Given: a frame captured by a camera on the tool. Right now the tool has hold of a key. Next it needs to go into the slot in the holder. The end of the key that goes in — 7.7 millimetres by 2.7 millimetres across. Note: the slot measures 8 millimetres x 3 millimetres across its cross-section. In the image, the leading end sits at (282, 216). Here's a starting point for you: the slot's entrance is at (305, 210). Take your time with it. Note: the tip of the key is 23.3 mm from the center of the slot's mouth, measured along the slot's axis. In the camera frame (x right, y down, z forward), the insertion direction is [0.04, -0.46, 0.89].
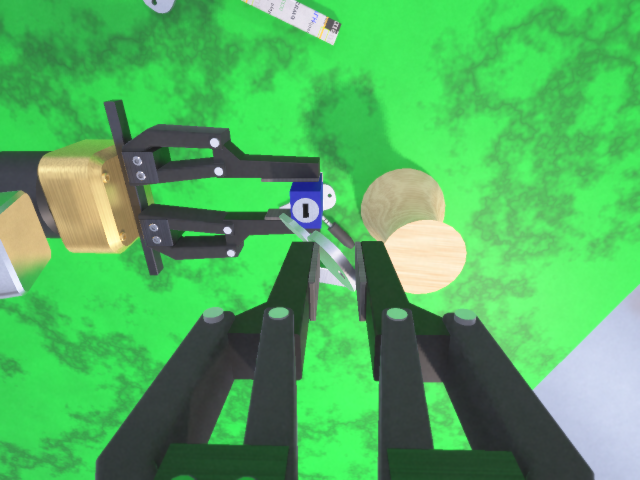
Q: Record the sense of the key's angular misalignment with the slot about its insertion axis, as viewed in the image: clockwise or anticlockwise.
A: anticlockwise

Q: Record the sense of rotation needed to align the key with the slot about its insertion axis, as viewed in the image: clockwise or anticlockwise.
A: clockwise

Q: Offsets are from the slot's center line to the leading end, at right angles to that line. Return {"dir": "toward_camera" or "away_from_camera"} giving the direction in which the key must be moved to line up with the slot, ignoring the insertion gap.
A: {"dir": "away_from_camera"}

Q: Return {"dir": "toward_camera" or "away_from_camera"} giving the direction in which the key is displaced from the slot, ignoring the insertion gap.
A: {"dir": "toward_camera"}

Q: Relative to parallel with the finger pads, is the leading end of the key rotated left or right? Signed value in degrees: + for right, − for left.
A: -34.4

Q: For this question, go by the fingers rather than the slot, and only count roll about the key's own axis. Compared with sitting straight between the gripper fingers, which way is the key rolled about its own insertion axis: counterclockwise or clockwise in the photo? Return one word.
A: counterclockwise

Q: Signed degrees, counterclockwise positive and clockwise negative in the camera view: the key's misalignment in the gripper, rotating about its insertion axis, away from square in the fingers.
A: 24.6°

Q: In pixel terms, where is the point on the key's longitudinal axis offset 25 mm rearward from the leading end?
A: (310, 241)

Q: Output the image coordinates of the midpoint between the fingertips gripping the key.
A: (337, 257)

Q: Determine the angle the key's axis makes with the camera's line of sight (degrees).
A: 37.5

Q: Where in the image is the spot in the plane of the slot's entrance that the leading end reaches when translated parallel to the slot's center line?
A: (288, 197)

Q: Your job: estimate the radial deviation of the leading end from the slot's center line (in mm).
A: 11
